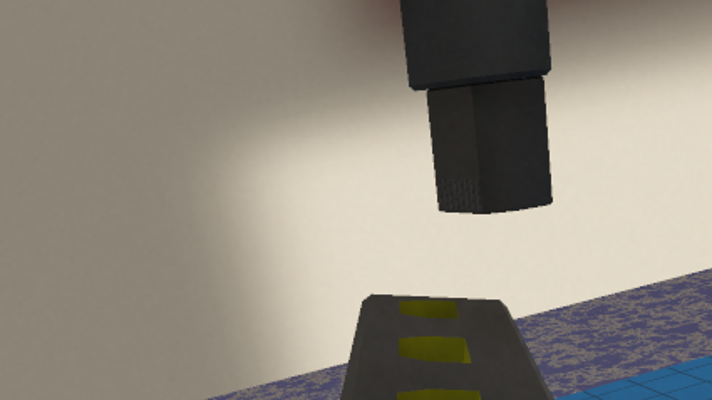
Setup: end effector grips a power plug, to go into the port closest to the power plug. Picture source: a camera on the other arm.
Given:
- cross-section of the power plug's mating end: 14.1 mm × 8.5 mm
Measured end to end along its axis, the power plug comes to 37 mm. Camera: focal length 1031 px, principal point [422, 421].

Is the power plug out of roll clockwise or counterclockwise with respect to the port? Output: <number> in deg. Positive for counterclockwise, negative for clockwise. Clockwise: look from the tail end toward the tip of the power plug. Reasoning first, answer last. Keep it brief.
Across its tip, its midline runs from [460, 213] to [517, 203]
Matched to the port, that would run from [454, 212] to [524, 204]
So it's rolled about 30° counterclockwise
Final answer: 30

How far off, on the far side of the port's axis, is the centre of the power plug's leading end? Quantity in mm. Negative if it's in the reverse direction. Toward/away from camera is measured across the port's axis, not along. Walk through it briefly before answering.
Tip at [489, 208], port at [433, 348]
Gap along the axis ≈ 18.3 mm
Pushed straight in, it lands at [479, 355]
Its miss has a component of 4.3 px towards the camera
Scale that way ≈ 1.75 px/mm
Offset = 4.3 / 1.75 = 2.5 mm
Final answer: -2.5

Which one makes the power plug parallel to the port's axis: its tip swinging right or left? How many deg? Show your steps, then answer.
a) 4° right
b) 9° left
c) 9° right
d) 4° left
Tip at [489, 208]
20 mm back along its center line: [473, 33]
If it were straight, that would be at [501, 32]
The difference has a component of 27.1 px left
At about 8.65 px/mm, that's 27.1 / 8.65 = 3.1 mm
Its tail end leans asin(3.1 / 20) = 9° that way, so its tip points right
Final answer: b
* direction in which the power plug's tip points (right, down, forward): [0.11, 0.95, 0.30]
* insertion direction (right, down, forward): [-0.05, 0.96, 0.29]
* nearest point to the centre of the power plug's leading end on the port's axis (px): [440, 203]
